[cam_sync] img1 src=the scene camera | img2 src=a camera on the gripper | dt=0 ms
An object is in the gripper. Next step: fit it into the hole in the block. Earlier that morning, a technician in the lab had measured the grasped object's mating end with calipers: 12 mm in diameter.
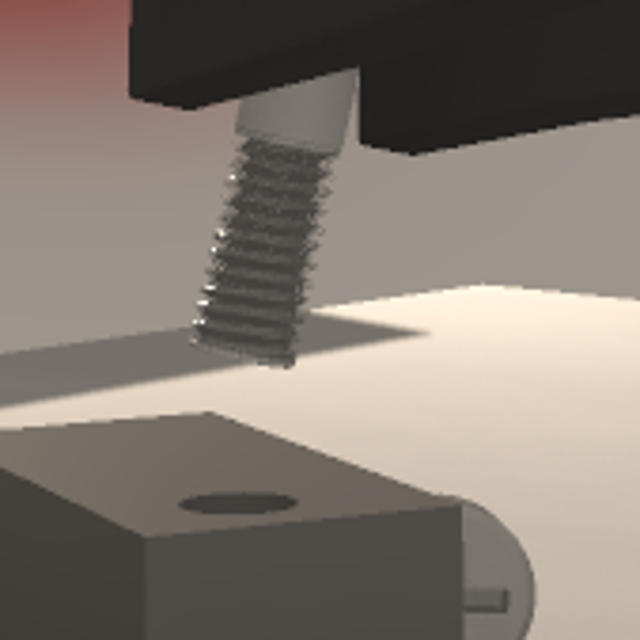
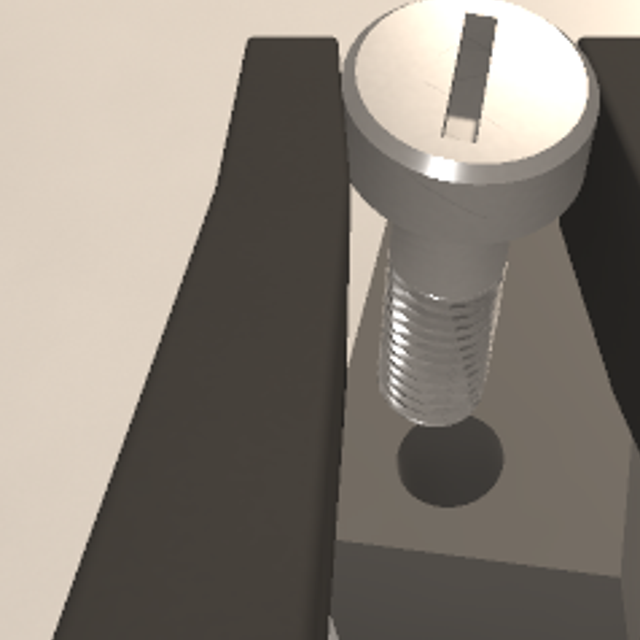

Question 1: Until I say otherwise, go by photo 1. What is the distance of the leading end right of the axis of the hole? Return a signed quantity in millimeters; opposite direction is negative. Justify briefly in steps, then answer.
Leading end at (241, 356), hole at (238, 503)
Gap along the axis ≈ 15.6 mm
Pushed straight in, it lands at (243, 504)
Its miss has a component of 4.6 px right
Scale that way ≈ 9.51 px/mm
Offset = 4.6 / 9.51 = 0.5 mm
=> 0.5
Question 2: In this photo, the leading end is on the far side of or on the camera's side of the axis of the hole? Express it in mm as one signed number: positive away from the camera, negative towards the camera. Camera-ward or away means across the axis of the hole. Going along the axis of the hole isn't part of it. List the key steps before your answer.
Photo 1: leading end at (241, 356), hole at (238, 503)
Photo 2: leading end at (430, 381), hole at (449, 458)
Let g be the gap along the axis, d the offset away from photo 1's camera, and s the offset to the right in photo 1
s ≈ 0.5 mm
In photo 1 it looks 15.2 mm out along the axis: 0.98 g + 0.19 d = 15.2
In photo 2 it looks -0.1 mm across the axis (right is positive): 0.69 d + 0.72 s = -0.1
Solving: g = 15.6 mm, d = -0.7 mm
=> -0.7
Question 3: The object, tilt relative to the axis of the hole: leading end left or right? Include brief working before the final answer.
Leading end at (241, 356)
20 mm back along its center line: (281, 169)
If it were straight, that would be at (238, 165)
The difference has a component of 42.9 px right
At about 9.55 px/mm, that's 42.9 / 9.55 = 4.5 mm
Its back end leans asin(4.5 / 20) = 13° that way, so its leading end points left
=> Left
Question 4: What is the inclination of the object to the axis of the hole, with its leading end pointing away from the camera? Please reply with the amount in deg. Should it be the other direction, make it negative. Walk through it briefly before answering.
If it were straight, the object would be seen about 82° from end-on
It's seen about 85° from end-on
Its back end leans 85 - 82 = 3° away from the camera, so its leading end points towards the camera
=> -3
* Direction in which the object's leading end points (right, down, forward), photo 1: [-0.21, 0.98, -0.01]
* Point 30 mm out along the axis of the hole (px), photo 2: (410, 288)
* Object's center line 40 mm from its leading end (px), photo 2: (462, 139)
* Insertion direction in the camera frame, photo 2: [0.21, 0.79, 0.57]
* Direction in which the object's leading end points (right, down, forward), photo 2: [0.00, 0.75, 0.66]
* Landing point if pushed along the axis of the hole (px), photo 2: (450, 465)
